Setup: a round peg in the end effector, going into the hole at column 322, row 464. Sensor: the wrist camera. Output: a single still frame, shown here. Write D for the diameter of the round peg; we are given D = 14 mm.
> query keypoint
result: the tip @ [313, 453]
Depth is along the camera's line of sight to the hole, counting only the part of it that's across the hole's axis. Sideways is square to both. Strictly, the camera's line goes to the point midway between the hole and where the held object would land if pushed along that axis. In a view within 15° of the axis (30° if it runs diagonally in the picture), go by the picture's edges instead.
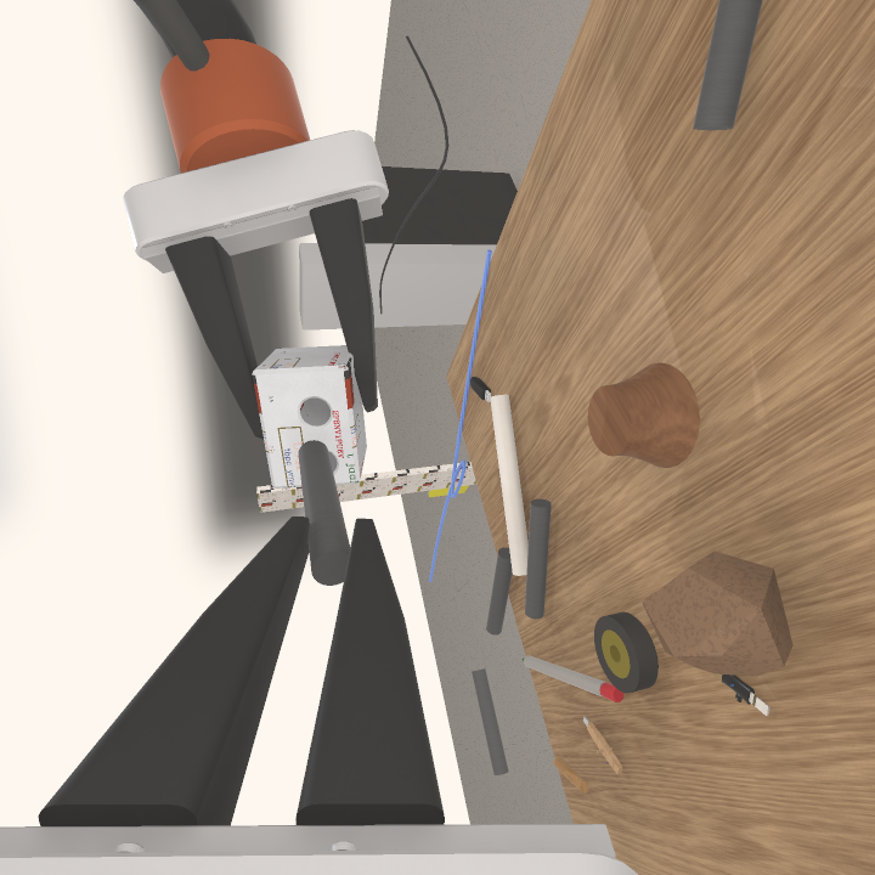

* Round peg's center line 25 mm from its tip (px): [317, 478]
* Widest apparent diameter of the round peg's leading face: 30 px
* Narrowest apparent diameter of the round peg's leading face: 26 px
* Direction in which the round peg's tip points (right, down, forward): [-0.28, -0.39, 0.88]
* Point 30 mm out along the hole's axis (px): [311, 493]
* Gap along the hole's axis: 8.8 mm
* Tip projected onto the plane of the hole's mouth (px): [316, 446]
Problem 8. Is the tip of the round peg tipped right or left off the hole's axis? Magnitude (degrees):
13° left
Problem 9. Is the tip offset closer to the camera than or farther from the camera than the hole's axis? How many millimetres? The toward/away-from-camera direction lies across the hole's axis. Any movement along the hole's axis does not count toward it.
8.2 mm closer
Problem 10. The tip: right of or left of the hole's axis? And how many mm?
5.6 mm left
